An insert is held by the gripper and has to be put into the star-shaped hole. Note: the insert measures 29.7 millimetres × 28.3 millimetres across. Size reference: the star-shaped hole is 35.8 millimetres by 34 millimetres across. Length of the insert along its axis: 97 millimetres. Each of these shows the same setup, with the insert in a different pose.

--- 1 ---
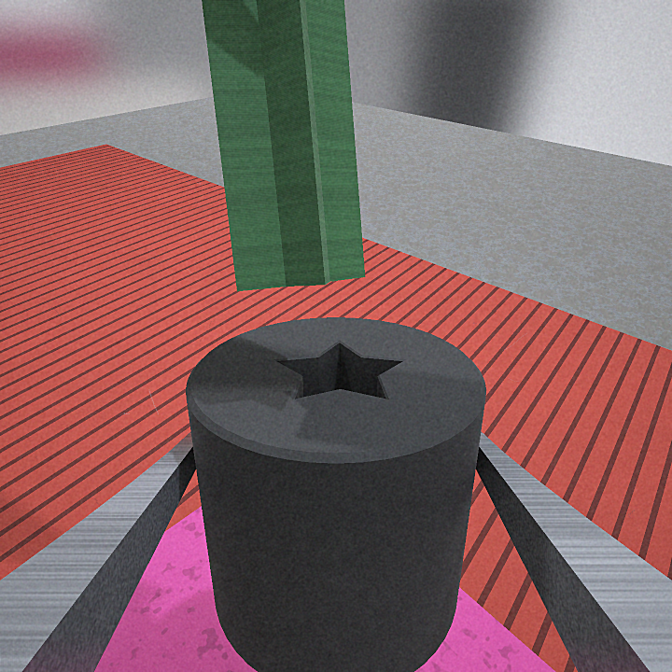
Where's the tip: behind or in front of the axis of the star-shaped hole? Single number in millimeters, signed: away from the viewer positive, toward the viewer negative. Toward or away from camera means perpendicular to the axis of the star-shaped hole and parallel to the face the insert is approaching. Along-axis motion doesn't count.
-11

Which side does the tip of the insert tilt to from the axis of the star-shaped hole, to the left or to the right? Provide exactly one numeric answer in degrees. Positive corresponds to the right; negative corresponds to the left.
4.5

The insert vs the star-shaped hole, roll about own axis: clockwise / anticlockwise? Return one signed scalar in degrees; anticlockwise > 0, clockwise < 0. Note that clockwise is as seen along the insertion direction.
-10.1

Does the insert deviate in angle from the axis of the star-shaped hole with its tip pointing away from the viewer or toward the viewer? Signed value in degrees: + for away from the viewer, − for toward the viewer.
-13.4
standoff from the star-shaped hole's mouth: 27 mm

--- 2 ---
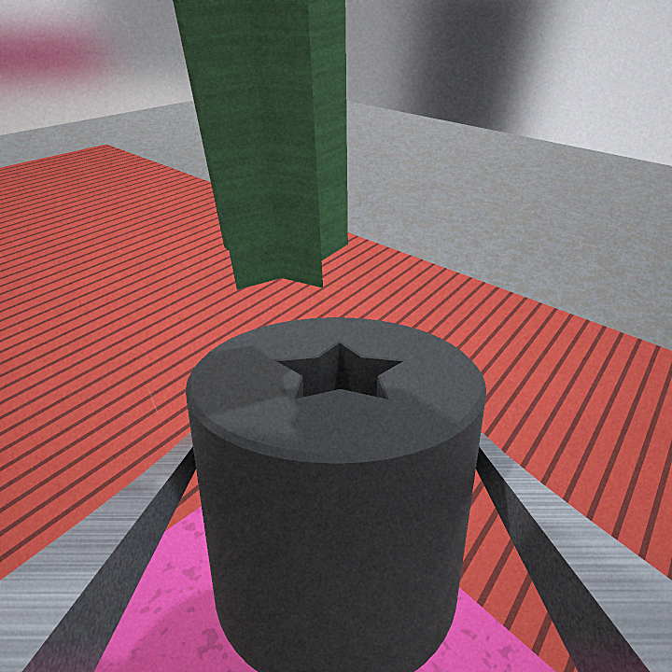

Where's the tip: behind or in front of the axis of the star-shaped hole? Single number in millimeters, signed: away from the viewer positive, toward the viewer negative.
-5

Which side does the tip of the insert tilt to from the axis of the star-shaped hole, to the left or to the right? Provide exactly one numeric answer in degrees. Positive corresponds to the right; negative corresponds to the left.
2.4

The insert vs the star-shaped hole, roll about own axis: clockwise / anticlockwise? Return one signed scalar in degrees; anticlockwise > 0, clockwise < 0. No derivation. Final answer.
0.0

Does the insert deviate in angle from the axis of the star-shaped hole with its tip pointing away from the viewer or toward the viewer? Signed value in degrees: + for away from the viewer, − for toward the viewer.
18.7
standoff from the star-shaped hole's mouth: 32 mm

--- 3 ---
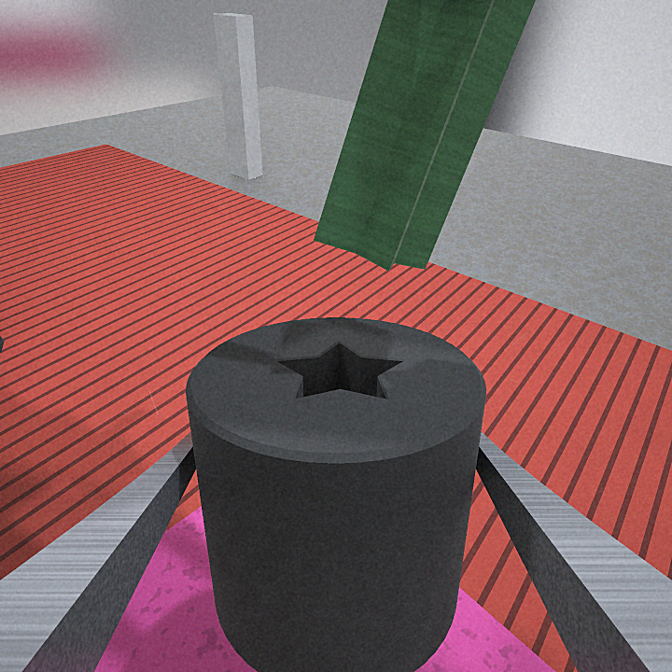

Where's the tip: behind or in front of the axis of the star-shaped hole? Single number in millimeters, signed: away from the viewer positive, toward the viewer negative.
1

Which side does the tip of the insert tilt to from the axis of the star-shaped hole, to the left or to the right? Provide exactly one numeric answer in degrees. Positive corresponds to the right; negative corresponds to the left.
-18.2

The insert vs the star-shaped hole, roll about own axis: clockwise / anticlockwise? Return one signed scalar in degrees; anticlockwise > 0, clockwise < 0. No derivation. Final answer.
-19.5

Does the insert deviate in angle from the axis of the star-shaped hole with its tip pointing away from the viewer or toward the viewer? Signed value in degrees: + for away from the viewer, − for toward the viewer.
-0.9
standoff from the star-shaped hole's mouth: 32 mm

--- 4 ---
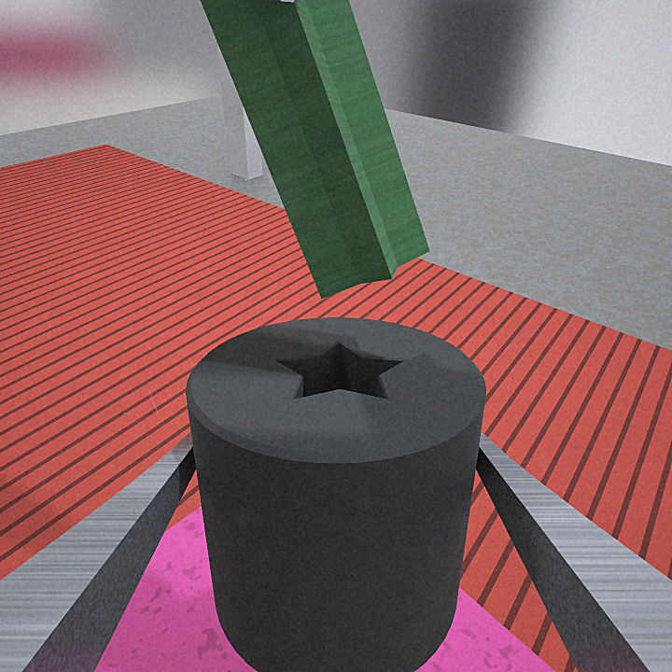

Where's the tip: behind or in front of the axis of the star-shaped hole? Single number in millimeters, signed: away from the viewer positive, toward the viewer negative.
3

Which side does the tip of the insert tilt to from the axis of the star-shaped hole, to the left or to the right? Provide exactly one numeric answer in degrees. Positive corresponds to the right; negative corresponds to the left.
21.3

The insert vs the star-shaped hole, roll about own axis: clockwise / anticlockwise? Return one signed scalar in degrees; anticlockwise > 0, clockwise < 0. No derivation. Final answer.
-20.2

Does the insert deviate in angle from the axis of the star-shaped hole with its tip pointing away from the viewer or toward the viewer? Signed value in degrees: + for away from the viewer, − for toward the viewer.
-4.1
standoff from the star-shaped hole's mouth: 26 mm

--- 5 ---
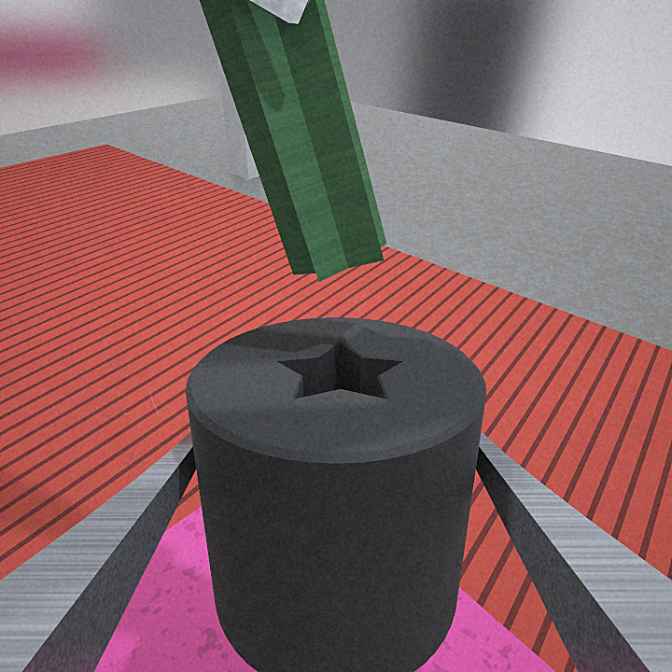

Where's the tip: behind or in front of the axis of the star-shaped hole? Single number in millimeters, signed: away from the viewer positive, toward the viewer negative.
21

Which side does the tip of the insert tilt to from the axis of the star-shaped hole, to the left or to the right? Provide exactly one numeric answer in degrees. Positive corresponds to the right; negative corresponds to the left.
16.6

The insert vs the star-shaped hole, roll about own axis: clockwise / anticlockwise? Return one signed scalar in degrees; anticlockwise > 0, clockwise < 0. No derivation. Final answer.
9.8

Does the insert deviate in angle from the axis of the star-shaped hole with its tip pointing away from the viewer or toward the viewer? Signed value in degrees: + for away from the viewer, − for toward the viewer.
-0.1
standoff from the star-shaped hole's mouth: 24 mm

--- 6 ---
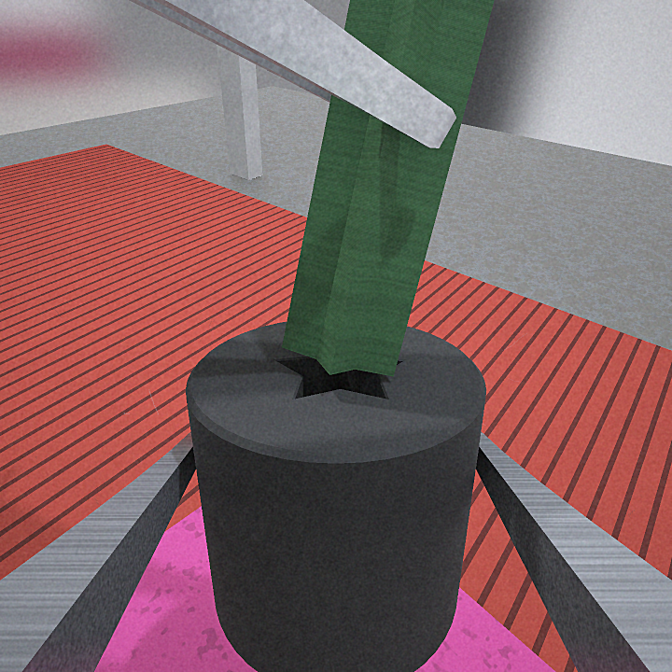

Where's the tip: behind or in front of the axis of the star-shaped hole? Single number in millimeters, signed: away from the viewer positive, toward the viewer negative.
0

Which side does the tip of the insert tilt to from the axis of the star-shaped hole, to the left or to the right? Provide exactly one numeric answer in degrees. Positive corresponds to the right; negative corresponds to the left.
-12.3

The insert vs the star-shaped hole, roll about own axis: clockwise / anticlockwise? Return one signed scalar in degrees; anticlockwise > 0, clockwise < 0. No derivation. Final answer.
26.0

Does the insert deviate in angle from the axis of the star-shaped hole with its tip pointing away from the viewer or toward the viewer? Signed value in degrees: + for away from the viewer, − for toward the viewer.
-7.3
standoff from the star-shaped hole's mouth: 4 mm
